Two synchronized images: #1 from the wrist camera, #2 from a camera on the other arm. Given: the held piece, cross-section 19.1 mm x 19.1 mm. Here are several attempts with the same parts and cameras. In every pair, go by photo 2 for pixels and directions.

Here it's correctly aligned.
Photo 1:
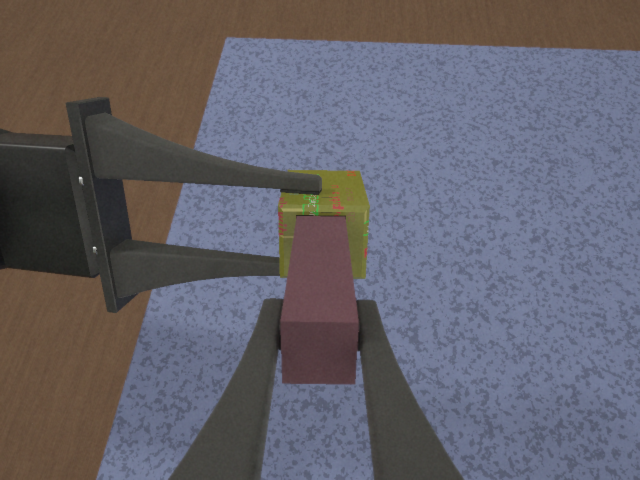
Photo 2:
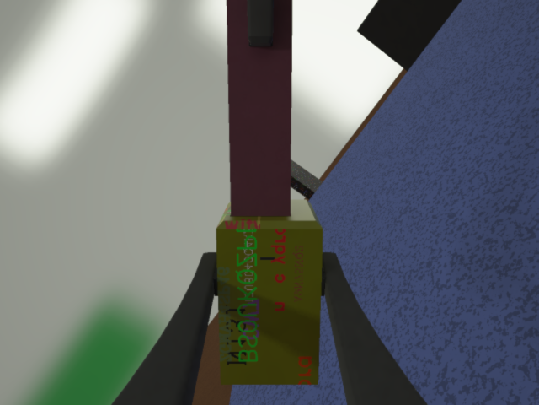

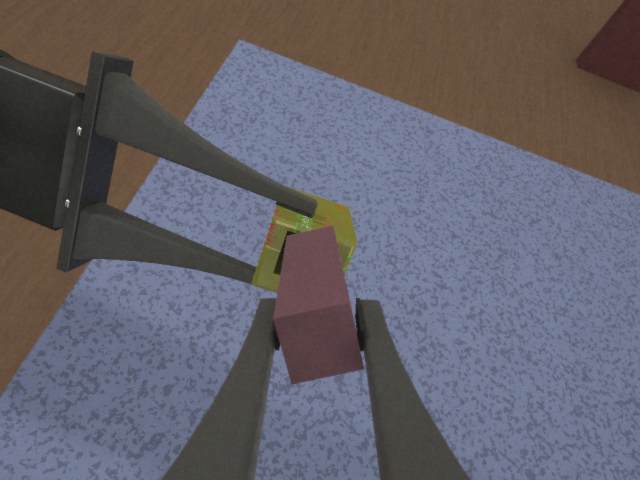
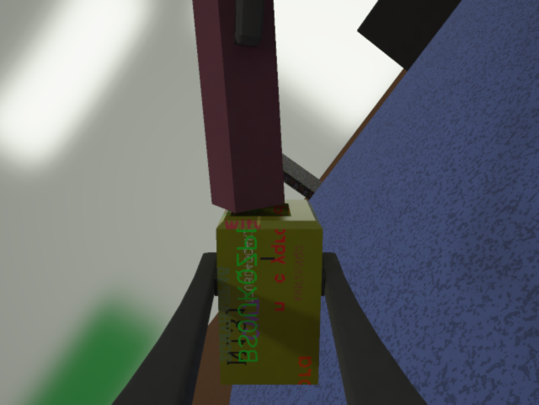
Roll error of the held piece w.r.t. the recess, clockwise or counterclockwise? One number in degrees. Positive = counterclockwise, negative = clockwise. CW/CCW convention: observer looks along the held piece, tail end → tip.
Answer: 31.6
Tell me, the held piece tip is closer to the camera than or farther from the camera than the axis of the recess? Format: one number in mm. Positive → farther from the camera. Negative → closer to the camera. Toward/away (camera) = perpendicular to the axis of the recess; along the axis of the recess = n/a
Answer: 4
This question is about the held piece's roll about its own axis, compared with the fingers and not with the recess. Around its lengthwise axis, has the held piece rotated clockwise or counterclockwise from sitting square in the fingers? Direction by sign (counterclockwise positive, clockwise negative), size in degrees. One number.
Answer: 13.4

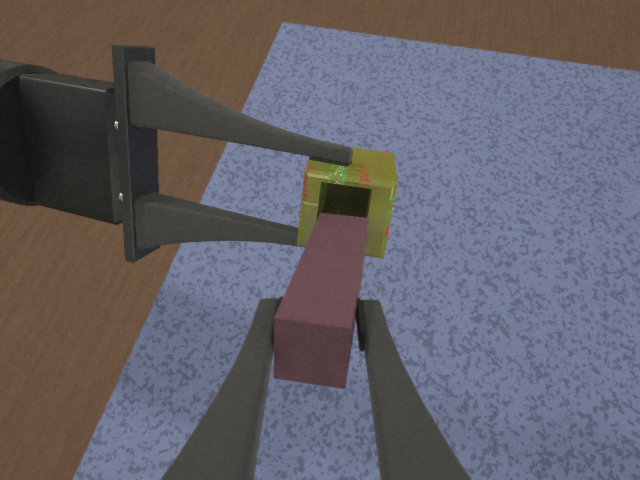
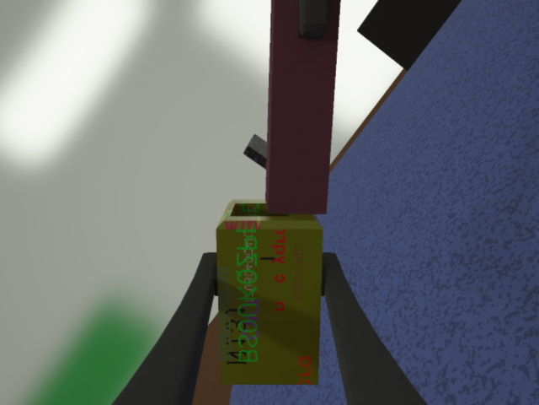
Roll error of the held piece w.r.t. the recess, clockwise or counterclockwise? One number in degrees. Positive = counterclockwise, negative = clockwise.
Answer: 3.3
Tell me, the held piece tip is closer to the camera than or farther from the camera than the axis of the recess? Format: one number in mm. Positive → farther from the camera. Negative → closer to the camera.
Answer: 2
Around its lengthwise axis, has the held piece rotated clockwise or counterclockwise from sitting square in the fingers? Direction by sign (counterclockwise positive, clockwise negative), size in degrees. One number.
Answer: -2.3
